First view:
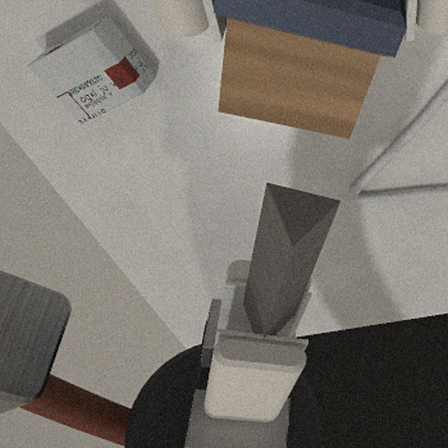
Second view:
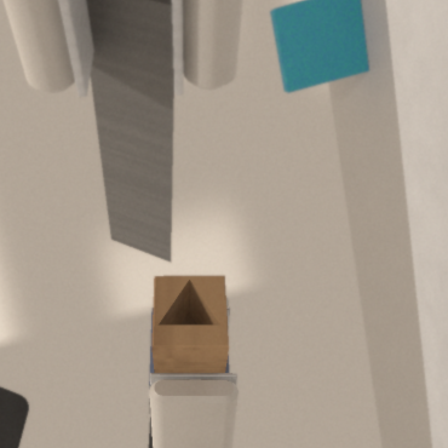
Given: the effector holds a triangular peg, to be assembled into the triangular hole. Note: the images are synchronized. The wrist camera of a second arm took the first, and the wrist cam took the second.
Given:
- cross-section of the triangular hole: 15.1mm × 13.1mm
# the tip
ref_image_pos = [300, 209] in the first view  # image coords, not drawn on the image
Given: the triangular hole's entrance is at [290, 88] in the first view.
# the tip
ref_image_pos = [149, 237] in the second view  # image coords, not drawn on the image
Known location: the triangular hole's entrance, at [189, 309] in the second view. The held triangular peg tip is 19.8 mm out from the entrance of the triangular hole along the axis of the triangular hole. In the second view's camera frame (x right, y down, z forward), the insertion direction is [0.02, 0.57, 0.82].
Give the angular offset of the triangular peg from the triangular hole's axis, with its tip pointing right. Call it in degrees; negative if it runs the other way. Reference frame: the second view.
-2
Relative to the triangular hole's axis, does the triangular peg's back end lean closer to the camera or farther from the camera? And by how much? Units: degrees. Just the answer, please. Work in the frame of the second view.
1° farther
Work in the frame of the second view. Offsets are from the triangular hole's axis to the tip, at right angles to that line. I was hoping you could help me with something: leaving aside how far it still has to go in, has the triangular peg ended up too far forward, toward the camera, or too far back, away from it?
back
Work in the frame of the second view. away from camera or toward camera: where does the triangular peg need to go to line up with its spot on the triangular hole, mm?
toward camera, 6.4 mm
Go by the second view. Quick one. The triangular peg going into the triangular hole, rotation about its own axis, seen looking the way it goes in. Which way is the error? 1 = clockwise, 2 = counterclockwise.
1
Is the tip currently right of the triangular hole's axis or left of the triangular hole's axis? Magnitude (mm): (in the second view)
8.7 mm left
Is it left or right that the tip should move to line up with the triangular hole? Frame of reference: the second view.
Right
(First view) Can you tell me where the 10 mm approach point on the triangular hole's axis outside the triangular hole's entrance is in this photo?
[280, 130]
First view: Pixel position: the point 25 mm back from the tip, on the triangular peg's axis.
[281, 272]
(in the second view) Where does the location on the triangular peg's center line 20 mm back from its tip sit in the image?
[146, 167]
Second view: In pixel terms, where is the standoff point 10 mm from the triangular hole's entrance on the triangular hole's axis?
[190, 286]
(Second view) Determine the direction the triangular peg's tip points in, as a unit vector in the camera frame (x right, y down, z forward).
[-0.01, 0.58, 0.82]
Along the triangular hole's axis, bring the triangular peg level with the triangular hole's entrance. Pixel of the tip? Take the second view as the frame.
[153, 288]
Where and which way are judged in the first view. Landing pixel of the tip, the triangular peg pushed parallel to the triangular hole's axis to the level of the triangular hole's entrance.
[324, 135]
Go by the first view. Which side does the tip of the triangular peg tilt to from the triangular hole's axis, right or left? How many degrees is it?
1° left
